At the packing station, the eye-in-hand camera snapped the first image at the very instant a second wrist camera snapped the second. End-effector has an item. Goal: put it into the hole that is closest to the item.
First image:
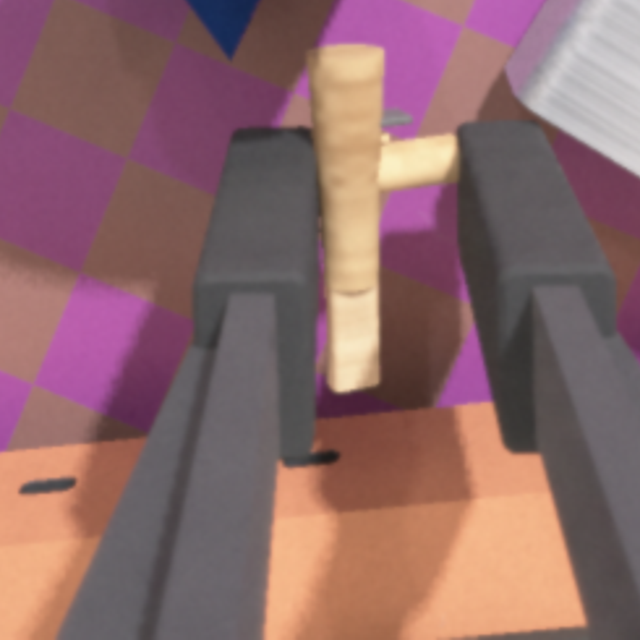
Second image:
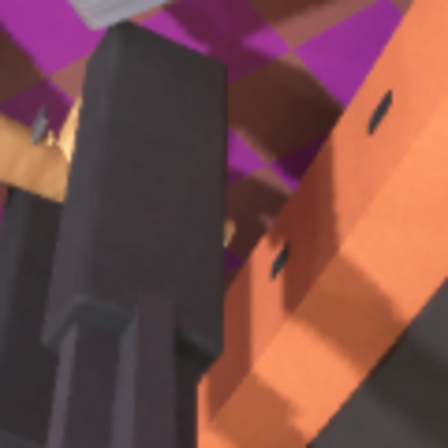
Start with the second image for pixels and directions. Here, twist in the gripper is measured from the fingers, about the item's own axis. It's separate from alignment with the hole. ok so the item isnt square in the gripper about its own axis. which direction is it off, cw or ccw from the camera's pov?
ccw
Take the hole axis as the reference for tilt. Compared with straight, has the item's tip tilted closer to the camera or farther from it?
Farther from the camera.
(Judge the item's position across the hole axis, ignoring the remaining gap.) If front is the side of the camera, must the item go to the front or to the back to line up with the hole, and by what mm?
To the back, 7.3 mm.
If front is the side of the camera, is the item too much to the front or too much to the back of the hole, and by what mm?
Too much to the front, 7.3 mm.
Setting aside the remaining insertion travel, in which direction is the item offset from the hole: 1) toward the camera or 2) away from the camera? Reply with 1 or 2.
1
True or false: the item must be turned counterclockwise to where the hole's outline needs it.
False
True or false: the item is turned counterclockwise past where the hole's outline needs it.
True
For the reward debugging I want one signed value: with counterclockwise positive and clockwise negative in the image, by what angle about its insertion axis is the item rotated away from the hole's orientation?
23°
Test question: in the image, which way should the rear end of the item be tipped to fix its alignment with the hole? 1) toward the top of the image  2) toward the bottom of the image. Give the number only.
2
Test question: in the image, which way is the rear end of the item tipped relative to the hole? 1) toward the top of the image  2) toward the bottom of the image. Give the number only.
1
